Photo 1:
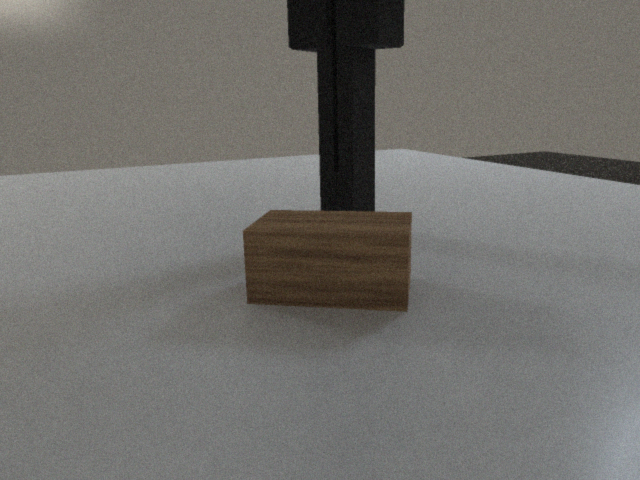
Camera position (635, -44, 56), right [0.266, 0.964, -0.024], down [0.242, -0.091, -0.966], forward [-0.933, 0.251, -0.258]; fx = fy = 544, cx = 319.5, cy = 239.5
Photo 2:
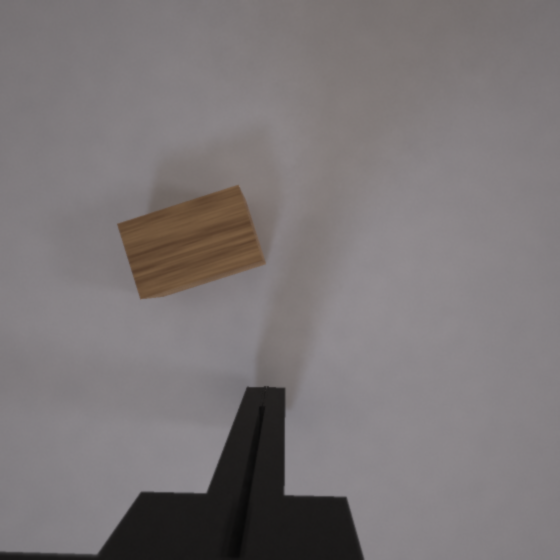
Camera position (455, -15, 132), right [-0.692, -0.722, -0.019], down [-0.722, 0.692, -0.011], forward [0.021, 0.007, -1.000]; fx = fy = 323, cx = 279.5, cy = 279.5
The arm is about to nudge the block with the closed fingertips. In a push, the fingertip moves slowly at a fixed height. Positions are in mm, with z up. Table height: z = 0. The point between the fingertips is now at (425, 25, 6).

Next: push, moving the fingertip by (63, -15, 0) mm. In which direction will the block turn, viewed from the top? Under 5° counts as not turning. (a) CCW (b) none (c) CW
c
